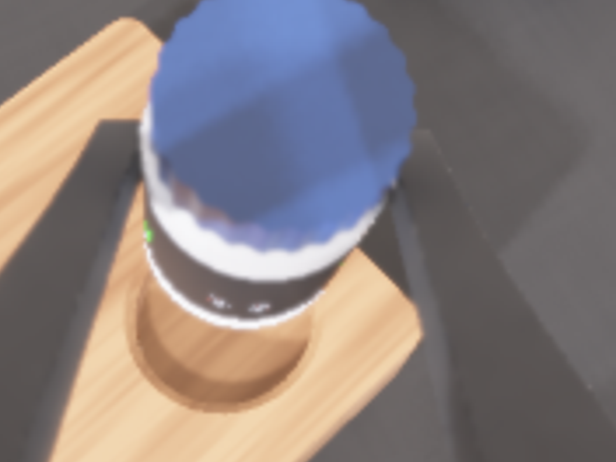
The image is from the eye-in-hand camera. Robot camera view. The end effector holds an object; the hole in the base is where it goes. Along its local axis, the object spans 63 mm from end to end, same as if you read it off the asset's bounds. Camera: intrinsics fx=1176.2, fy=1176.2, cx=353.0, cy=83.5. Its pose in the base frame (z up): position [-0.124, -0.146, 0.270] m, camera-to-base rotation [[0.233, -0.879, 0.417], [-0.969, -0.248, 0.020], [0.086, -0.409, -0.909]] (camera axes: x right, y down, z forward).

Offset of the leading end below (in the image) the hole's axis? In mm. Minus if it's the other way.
-4

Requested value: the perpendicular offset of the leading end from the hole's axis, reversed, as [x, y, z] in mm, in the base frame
[-4.8, 2.8, 0.0]

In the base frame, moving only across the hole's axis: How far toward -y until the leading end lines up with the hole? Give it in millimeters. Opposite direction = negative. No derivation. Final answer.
-3

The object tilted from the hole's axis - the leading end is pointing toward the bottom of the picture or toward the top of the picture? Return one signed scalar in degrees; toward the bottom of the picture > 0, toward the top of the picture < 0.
-3

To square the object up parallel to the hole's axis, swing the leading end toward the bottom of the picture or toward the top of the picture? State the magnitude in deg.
down, 3°

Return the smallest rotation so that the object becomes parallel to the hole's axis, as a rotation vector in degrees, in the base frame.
[-5, 2, 0]

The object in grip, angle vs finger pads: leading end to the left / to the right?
left

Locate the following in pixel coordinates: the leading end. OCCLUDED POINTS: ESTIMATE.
(245, 228)

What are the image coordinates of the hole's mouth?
(224, 311)

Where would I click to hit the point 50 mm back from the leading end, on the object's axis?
(274, 134)

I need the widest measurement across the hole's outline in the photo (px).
181 px

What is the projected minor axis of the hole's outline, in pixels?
175 px

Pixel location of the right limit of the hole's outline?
(314, 313)

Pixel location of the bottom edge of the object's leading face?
(241, 316)

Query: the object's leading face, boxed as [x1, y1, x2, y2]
[156, 145, 332, 316]

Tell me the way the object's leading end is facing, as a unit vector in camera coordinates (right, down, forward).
[-0.16, 0.35, 0.92]

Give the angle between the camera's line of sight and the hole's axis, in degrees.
13°

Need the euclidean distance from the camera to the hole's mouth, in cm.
23.9 cm

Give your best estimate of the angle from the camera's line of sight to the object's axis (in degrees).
14°

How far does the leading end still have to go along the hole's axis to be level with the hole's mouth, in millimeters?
Unclear from nearly end-on: probably 29 to 53 mm. A look from the side would help.

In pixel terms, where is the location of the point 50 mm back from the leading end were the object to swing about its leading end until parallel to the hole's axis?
(246, 113)

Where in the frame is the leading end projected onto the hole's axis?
(221, 251)
